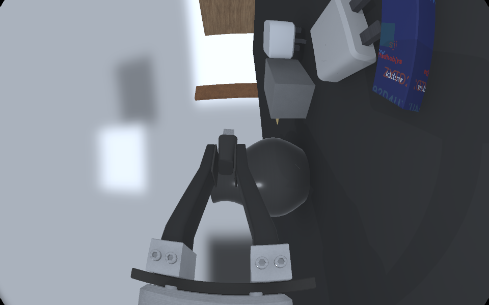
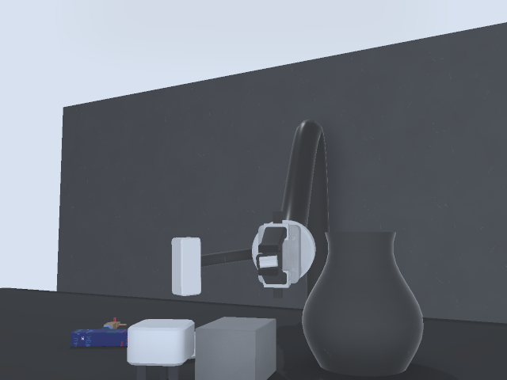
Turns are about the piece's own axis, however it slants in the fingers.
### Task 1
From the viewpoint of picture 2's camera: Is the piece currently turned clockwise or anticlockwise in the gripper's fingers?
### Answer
Anticlockwise
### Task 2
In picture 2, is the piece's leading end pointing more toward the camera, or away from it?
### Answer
Toward
